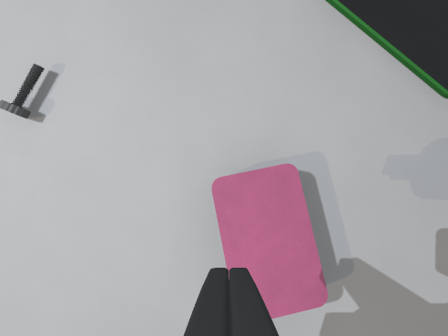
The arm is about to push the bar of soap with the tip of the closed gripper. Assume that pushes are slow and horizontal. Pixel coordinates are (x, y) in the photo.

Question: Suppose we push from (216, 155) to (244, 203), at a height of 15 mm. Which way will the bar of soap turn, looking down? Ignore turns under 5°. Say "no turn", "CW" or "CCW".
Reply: no turn
